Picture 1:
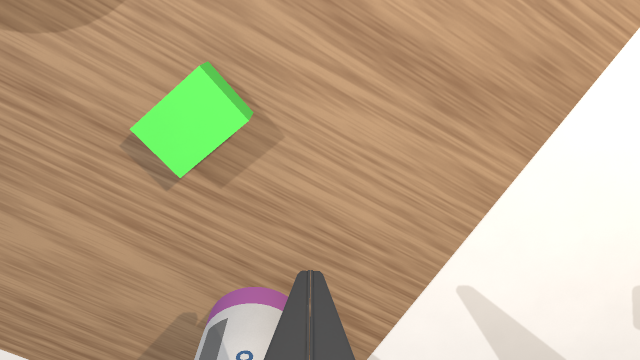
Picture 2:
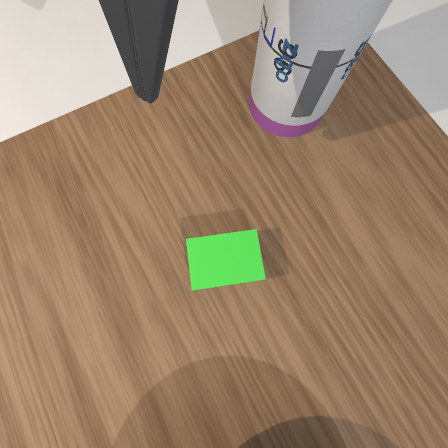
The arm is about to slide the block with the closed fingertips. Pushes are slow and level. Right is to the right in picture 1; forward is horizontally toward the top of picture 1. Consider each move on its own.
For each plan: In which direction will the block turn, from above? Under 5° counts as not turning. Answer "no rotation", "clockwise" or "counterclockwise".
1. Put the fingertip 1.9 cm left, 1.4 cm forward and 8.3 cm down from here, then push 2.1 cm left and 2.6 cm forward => counterclockwise
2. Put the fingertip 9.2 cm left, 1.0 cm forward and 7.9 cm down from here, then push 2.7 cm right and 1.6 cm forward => no rotation
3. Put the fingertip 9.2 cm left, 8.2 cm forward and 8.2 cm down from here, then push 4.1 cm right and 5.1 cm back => clockwise
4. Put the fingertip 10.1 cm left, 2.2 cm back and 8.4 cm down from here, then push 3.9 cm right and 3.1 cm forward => counterclockwise
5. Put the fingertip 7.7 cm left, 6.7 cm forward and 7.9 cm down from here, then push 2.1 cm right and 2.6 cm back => clockwise
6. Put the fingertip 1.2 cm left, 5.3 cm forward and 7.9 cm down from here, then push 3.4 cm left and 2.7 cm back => clockwise
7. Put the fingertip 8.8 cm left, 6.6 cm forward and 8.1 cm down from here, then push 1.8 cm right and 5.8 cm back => counterclockwise
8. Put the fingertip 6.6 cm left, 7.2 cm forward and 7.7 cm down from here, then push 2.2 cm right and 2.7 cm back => clockwise
